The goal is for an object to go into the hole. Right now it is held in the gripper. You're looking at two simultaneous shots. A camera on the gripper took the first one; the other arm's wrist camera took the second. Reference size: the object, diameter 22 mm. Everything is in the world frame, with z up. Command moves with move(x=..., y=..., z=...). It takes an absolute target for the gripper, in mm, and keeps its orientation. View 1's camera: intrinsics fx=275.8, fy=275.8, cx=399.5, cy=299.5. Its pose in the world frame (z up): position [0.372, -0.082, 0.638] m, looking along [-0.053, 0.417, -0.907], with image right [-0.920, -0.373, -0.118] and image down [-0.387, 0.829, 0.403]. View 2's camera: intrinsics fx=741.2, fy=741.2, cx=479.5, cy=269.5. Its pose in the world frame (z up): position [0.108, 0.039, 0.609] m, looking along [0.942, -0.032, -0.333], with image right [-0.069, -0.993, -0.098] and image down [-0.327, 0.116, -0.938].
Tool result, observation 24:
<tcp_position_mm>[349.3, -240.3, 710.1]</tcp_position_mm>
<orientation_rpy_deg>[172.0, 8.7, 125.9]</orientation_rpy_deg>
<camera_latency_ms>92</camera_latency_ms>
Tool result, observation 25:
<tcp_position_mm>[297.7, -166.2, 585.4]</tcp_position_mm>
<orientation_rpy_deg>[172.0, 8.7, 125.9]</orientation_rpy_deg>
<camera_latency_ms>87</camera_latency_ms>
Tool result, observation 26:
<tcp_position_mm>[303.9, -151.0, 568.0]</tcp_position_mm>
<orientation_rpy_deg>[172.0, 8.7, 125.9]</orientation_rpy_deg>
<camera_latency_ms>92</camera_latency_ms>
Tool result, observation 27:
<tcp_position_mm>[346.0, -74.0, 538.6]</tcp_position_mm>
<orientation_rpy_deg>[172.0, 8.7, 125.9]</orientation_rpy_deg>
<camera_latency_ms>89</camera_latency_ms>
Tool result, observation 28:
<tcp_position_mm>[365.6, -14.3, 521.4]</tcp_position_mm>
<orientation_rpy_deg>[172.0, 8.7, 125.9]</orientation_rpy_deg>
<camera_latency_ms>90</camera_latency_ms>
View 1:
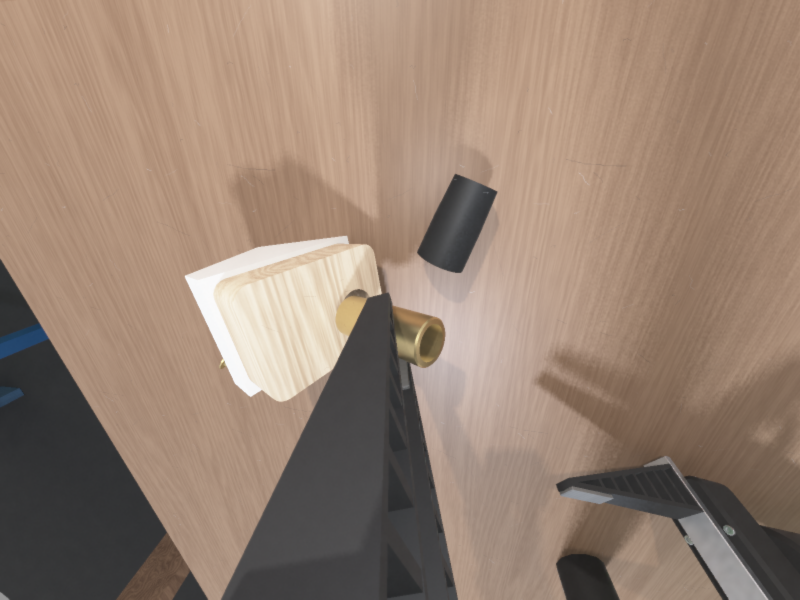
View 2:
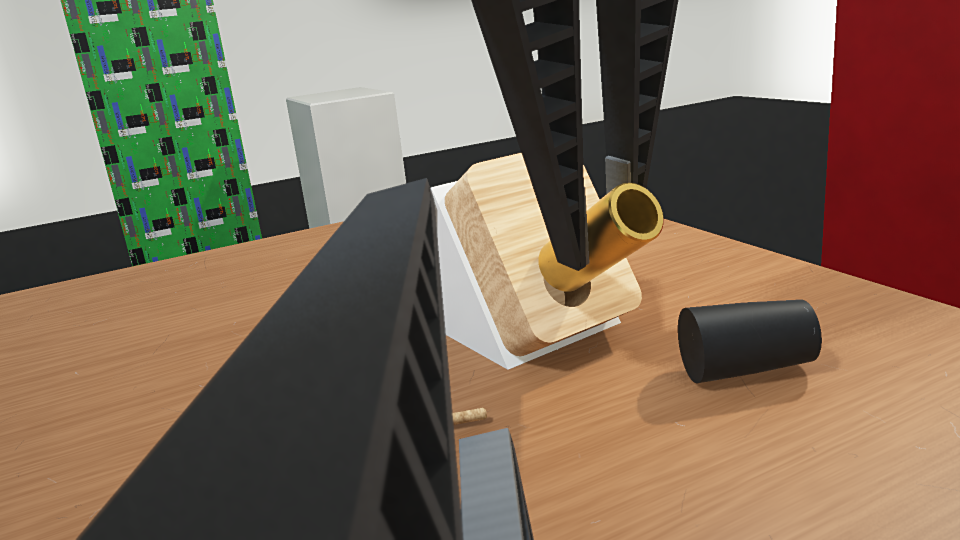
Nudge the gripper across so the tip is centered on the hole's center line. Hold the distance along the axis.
move(x=363.3, y=-16.7, z=516.4)
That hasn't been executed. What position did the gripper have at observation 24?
[349.3, -240.3, 710.1]
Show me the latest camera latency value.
90 ms
